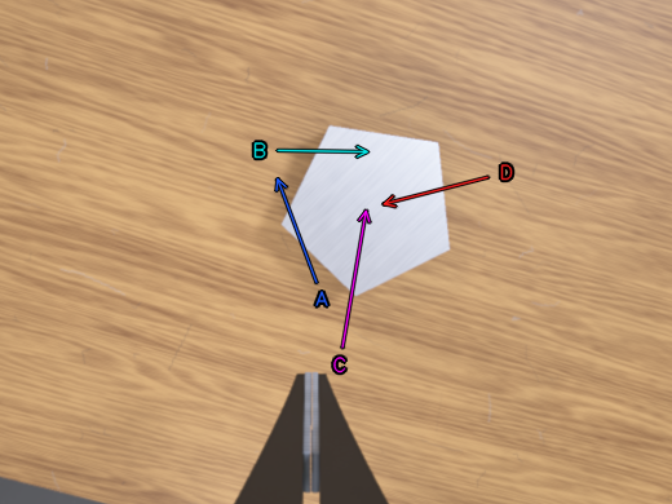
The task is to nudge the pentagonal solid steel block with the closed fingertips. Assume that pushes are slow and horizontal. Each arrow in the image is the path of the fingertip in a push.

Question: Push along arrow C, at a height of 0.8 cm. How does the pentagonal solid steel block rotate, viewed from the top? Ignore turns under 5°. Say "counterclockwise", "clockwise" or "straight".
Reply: straight
